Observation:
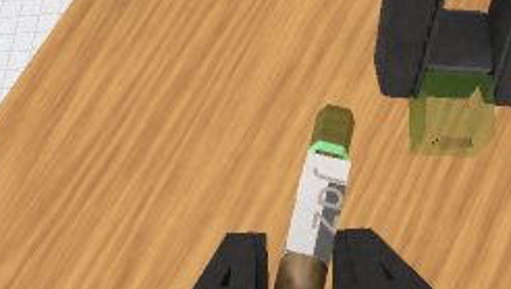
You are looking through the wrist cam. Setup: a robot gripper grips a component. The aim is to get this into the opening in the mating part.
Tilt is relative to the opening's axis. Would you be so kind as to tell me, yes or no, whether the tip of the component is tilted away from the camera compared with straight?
Yes
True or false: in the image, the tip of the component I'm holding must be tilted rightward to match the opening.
False
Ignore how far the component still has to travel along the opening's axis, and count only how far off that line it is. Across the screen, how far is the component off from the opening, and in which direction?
19 mm to the left
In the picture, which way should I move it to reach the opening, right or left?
right
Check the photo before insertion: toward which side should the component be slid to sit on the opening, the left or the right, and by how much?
The right, 19 mm
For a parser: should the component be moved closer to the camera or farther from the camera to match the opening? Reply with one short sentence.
It should be moved farther from the camera.
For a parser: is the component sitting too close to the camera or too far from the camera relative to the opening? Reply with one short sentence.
It is too close to the camera.
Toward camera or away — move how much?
20 mm away from the camera.
